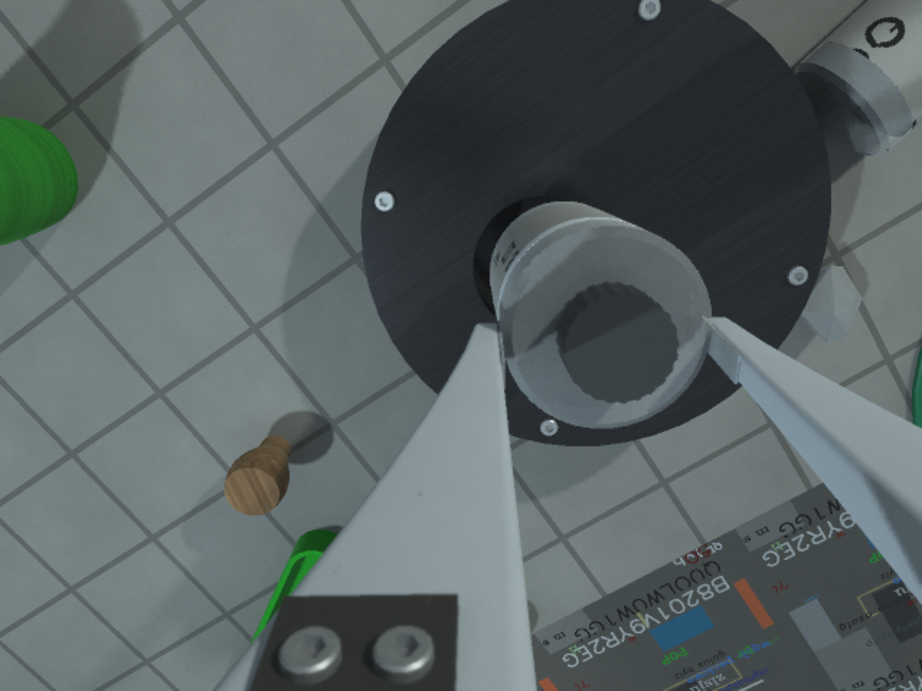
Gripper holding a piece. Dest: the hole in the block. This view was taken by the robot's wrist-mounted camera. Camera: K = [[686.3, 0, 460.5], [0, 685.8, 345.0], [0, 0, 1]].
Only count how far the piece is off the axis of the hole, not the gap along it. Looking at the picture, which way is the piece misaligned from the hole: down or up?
Up

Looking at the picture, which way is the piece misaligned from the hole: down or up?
Up

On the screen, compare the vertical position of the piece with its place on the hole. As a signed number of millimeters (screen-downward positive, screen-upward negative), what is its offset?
-4.5 mm

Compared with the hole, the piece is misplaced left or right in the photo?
Right

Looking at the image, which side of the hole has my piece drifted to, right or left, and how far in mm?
Right, 2.4 mm

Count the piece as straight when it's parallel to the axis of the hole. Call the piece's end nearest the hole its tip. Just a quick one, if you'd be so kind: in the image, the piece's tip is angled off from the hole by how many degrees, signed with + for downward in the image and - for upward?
+4°
